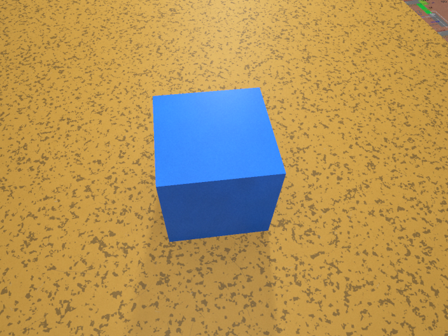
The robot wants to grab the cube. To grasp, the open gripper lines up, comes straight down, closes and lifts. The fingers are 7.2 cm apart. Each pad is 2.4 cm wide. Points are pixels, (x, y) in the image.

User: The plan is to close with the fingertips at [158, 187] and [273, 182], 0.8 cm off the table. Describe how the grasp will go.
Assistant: It's held firmly, and lifts cleanly.
